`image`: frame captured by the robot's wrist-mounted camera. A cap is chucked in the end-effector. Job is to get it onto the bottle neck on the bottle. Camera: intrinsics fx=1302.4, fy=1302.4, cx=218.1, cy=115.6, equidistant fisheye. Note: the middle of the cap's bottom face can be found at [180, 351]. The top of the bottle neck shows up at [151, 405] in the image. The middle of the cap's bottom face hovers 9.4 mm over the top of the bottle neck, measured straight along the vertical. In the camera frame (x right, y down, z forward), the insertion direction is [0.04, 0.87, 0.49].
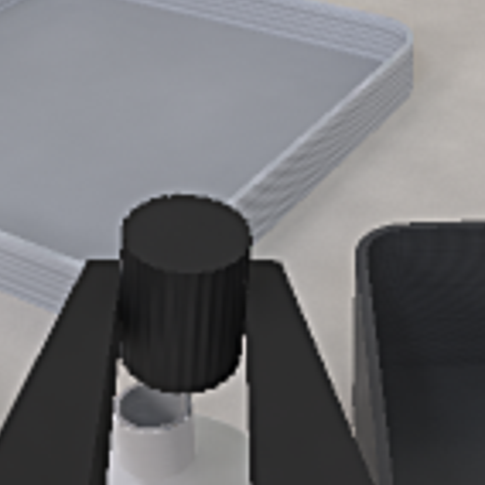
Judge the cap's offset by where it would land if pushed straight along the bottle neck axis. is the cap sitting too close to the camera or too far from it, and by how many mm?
too far from the camera, 2 mm

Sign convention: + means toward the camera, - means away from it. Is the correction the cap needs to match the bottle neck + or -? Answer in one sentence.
The correction is +.

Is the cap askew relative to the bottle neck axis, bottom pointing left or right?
Left

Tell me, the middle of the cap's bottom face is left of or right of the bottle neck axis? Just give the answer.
Right

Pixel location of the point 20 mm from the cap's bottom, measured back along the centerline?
[185, 256]

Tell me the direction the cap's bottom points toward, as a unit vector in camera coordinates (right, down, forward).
[-0.06, 0.84, 0.53]

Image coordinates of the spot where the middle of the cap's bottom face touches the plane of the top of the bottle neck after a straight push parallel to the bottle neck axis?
[183, 394]
